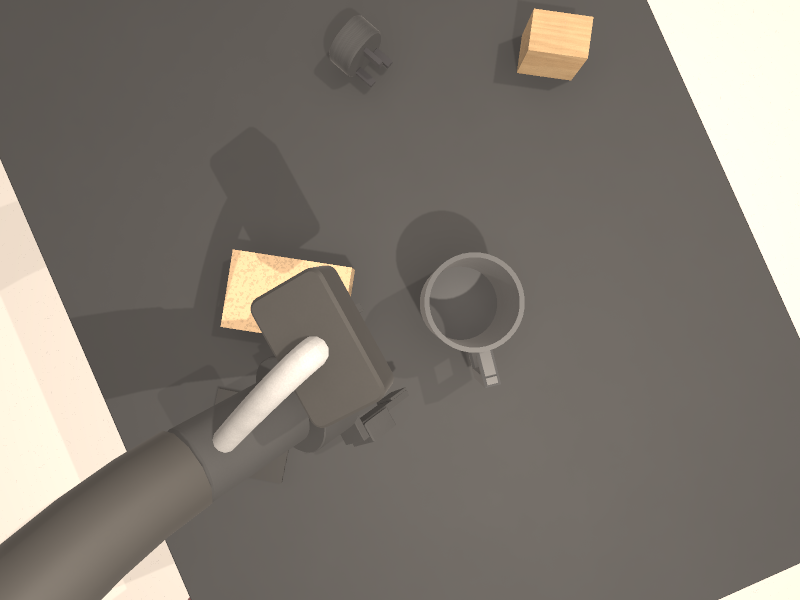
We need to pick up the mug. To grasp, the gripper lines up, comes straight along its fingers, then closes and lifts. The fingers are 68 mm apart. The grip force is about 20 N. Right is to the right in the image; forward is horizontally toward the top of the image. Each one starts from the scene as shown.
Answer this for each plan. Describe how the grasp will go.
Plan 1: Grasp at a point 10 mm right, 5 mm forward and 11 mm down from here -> The fingers miss it, and close on air.
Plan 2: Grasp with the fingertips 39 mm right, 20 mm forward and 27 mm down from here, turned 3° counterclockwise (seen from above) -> A finger catches its edge, and pushes it aside.
